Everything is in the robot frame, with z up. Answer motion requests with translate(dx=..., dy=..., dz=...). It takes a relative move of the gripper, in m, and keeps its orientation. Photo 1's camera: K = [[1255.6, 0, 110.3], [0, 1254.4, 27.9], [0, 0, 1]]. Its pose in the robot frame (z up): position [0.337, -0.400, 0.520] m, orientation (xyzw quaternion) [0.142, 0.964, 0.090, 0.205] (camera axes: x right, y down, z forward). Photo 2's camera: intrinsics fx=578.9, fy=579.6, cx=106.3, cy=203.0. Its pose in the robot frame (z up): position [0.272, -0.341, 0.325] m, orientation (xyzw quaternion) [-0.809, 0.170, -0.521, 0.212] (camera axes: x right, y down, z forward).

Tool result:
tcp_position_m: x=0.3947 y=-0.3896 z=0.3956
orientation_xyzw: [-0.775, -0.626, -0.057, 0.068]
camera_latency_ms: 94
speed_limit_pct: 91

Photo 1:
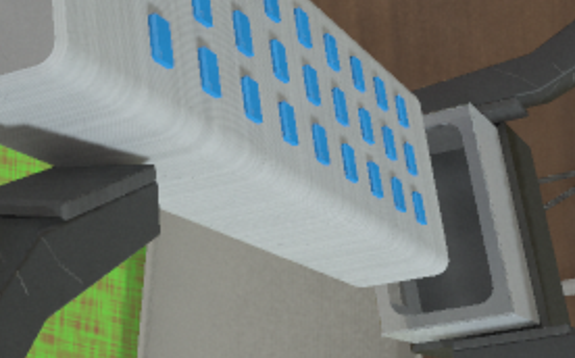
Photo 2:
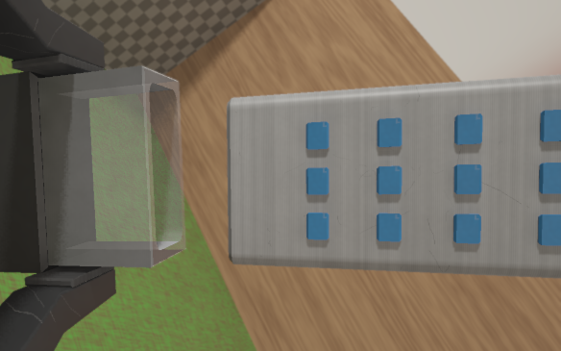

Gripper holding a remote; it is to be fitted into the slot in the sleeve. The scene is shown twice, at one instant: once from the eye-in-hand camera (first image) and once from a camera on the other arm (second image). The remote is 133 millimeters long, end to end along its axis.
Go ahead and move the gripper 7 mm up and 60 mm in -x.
translate(dx=-0.0600, dy=0.0000, dz=0.0070)
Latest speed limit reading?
91%
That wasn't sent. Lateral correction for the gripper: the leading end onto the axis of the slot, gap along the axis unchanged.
translate(dx=-0.0031, dy=0.0032, dz=0.0019)
